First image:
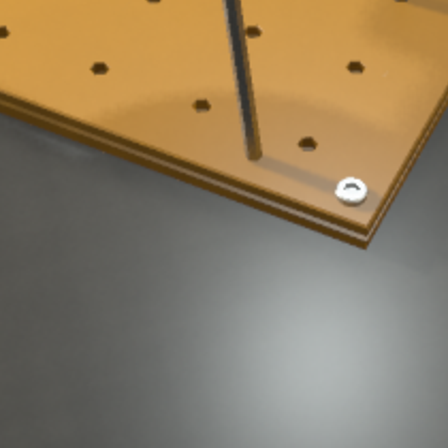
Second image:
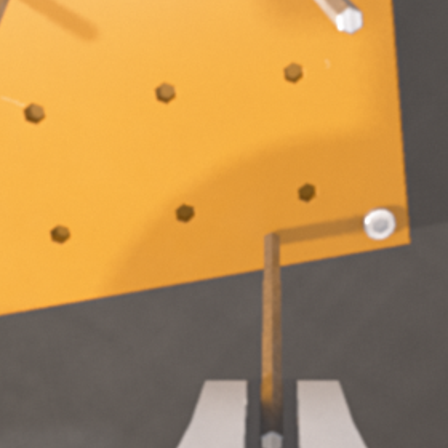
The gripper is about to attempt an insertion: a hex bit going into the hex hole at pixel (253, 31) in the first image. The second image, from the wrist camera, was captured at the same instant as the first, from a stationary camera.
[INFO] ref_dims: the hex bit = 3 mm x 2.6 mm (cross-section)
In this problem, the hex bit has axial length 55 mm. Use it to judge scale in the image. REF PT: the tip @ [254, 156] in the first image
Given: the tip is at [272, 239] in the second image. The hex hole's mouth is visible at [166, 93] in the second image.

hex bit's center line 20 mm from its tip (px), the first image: [241, 72]
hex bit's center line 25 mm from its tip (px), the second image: [272, 315]
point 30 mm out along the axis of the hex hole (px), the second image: [177, 162]
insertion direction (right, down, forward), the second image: [-0.15, -0.35, 0.93]
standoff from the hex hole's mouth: 0.3 mm
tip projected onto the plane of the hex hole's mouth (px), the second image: [271, 238]
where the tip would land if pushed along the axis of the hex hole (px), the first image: [254, 157]

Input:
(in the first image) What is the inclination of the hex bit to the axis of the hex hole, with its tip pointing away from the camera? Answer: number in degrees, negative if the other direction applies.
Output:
-4

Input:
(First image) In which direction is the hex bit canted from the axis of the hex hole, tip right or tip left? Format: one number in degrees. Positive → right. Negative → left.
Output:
8

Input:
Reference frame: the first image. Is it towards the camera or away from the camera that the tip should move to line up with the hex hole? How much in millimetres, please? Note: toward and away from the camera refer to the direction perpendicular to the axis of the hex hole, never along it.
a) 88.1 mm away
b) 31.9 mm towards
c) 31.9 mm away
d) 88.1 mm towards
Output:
c

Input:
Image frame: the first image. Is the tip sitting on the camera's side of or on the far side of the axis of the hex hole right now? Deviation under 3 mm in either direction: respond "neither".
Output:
camera's side

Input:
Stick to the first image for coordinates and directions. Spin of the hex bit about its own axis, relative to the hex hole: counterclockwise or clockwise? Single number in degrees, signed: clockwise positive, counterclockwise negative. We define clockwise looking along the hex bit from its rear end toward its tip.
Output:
7

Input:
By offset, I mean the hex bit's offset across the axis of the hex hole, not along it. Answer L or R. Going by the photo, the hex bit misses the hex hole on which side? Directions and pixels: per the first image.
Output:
R
